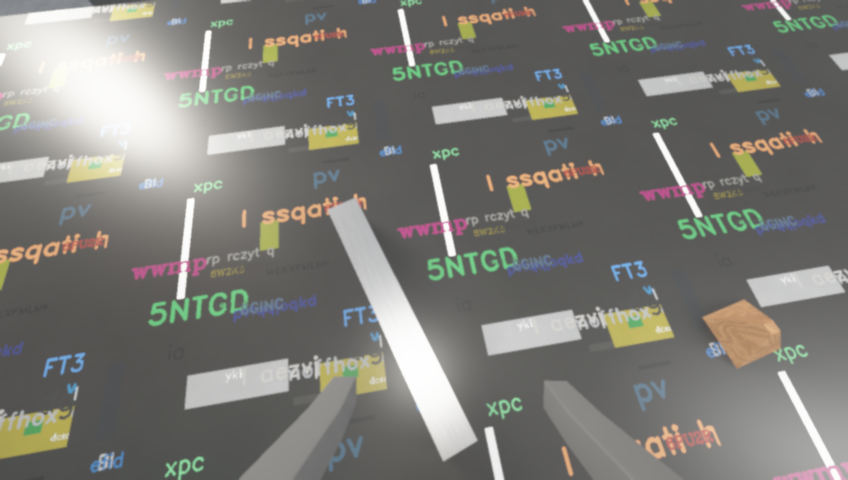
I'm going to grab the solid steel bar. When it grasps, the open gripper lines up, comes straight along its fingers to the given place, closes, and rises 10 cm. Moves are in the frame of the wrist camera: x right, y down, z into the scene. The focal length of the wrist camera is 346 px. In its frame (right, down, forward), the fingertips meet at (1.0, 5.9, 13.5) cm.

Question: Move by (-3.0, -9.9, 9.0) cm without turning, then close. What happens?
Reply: The fingers miss it, and close on air.
